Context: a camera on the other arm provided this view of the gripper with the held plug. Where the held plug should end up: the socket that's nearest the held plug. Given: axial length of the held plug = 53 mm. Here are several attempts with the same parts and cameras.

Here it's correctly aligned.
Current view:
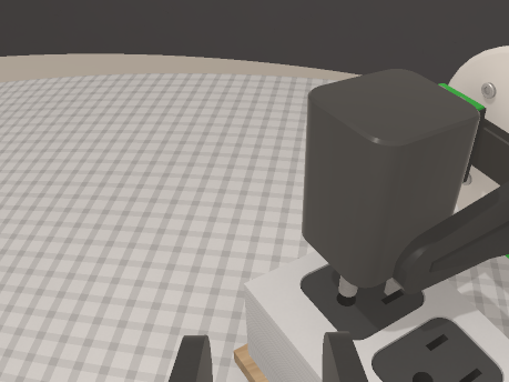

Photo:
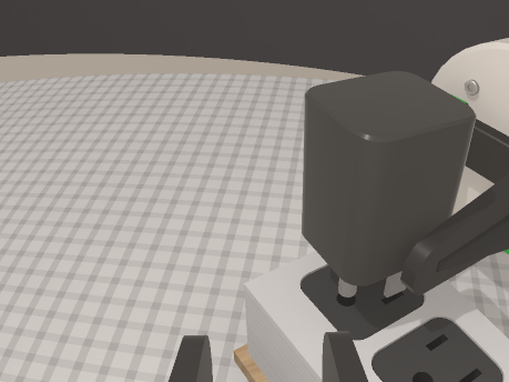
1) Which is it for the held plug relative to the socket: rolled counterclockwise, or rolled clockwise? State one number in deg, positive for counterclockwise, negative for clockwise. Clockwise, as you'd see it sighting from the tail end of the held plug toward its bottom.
-4
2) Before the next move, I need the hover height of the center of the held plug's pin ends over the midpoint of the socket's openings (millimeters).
2.3 mm
